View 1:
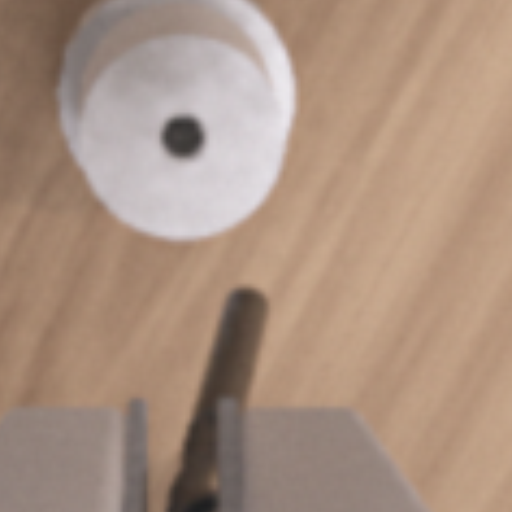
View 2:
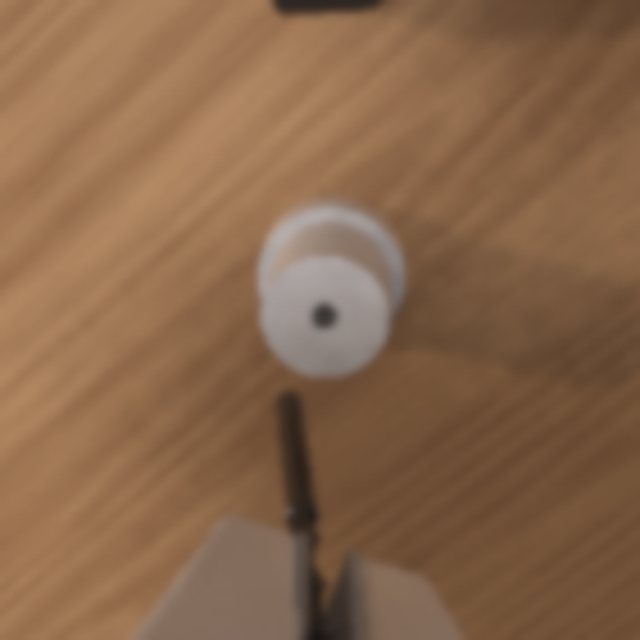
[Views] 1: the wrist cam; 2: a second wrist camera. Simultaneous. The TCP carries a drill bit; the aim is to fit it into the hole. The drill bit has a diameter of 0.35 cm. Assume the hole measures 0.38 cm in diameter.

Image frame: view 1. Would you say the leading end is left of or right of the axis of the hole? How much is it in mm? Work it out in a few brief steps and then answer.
Leading end at (246, 307), hole at (182, 138)
Gap along the axis ≈ 41.0 mm
Pushed straight in, it lands at (220, 175)
Its miss has a component of 38.2 px right
Scale that way ≈ 11.34 px/mm
Offset = 38.2 / 11.34 = 3.4 mm
So: Right, 3.4 mm
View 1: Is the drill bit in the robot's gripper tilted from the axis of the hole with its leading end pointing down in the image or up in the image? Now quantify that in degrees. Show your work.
Leading end at (246, 307)
30 mm back along its center line: (210, 447)
If it were straight, that would be at (273, 444)
The difference has a component of 4.0 px down in the image
At about 15.33 px/mm, that's 4.0 / 15.33 = 0.3 mm
Its tail end leans asin(0.3 / 30) = 1° that way, so its leading end points up in the image
So: Up, 1°
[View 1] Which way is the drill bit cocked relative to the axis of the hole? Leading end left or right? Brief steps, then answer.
Leading end at (246, 307)
30 mm back along its center line: (210, 447)
If it were straight, that would be at (273, 444)
The difference has a component of 63.1 px left
At about 16.09 px/mm, that's 63.1 / 16.09 = 3.9 mm
Its tail end leans asin(3.9 / 30) = 7° that way, so its leading end points right
So: Right
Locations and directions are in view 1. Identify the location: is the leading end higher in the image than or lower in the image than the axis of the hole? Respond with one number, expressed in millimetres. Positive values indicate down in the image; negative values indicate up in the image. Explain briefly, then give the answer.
Leading end at (246, 307), hole at (182, 138)
Gap along the axis ≈ 41.0 mm
Pushed straight in, it lands at (220, 175)
Its miss has a component of 37.9 px down in the image
Scale that way ≈ 11.22 px/mm
Offset = 37.9 / 11.22 = 3.4 mm
So: 3.4
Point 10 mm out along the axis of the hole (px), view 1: (186, 164)
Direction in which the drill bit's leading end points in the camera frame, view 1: [0.10, -0.34, 0.94]
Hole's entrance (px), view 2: (324, 317)
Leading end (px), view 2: (288, 402)
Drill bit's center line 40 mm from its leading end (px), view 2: (310, 579)
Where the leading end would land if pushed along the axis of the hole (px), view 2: (310, 288)
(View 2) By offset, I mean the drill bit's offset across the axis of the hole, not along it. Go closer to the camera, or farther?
Farther.
